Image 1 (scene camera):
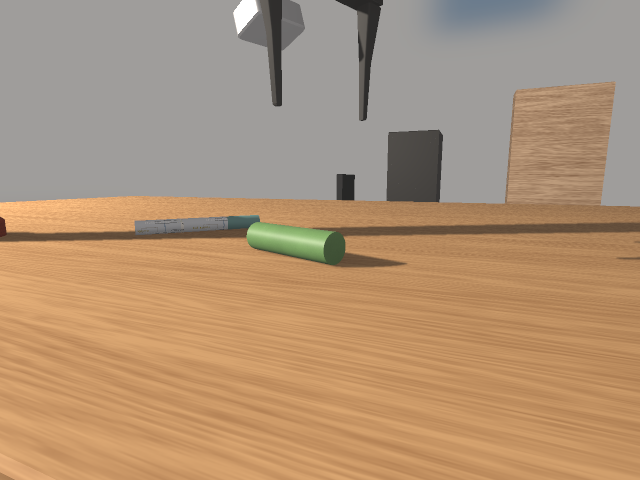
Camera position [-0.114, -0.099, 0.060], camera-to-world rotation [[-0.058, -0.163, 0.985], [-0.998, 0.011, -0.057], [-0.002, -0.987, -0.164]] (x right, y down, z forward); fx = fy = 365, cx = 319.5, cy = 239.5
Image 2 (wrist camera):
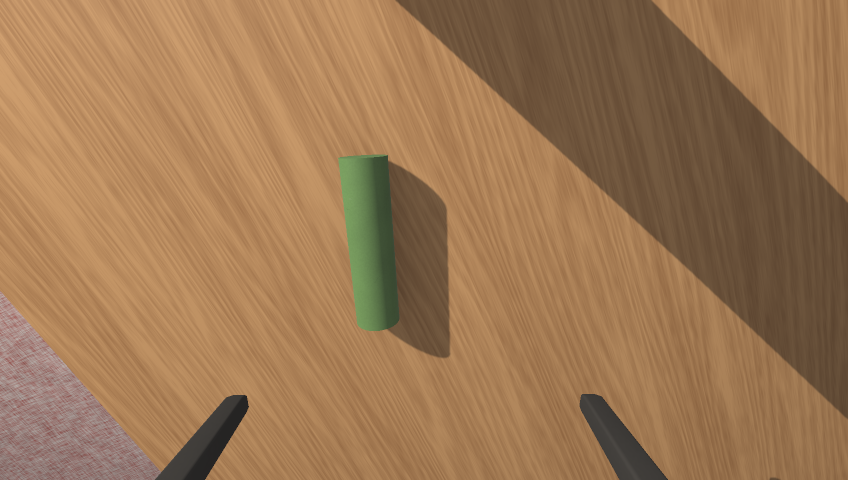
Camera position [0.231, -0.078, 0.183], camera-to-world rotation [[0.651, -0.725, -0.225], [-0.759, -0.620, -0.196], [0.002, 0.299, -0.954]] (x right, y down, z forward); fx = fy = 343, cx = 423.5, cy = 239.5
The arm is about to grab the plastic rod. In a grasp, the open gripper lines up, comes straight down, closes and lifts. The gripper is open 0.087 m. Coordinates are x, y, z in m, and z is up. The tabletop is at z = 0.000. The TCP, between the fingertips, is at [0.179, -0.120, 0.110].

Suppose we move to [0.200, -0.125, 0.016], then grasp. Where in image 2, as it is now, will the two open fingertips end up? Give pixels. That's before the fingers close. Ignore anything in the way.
[366, 244] and [536, 243]

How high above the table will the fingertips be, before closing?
0.016 m

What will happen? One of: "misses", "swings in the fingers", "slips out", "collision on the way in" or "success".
collision on the way in
